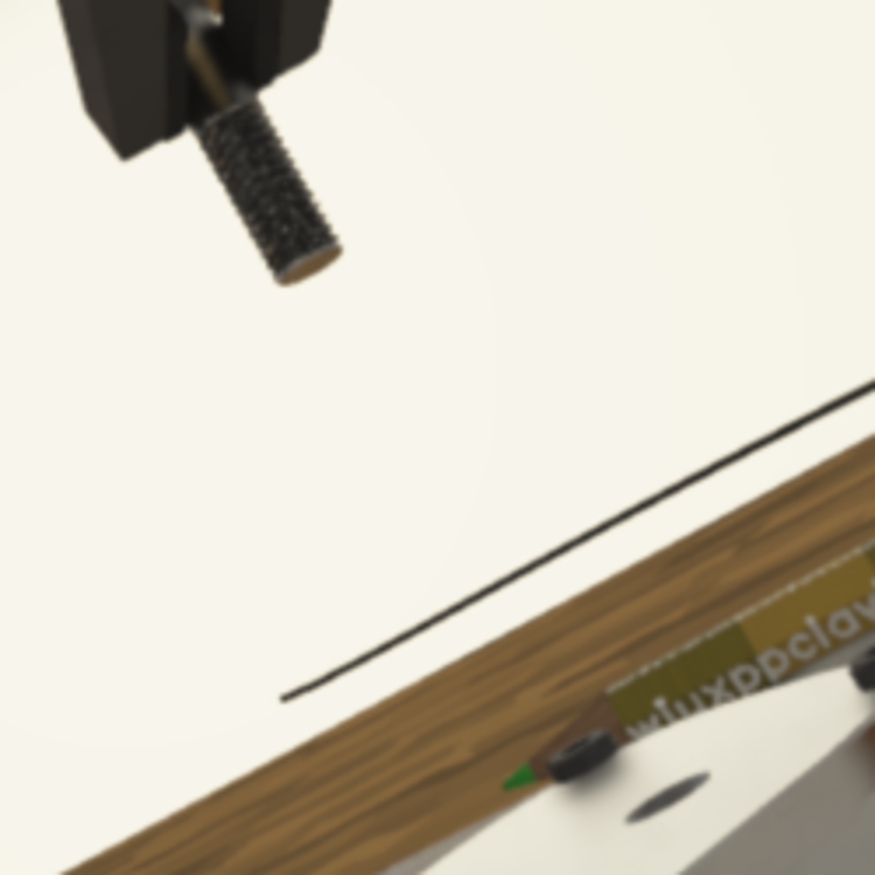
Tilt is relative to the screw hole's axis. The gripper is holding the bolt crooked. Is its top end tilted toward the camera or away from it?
away
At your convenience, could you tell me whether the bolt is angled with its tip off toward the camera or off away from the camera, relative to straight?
Toward
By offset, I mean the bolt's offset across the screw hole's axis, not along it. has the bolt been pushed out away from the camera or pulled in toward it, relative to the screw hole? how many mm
pushed out away from the camera, 4.3 mm
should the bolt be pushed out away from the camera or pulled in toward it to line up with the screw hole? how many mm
pulled in toward the camera, 4.3 mm
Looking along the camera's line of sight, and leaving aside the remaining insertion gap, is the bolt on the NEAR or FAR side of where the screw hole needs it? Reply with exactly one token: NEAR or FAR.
FAR
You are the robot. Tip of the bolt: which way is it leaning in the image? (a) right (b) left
b
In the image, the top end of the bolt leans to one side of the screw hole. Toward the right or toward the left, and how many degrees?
Toward the right, 2°
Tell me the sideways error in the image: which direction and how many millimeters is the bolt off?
Left, 1.7 mm
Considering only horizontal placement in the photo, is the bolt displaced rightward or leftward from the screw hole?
It's displaced leftward.
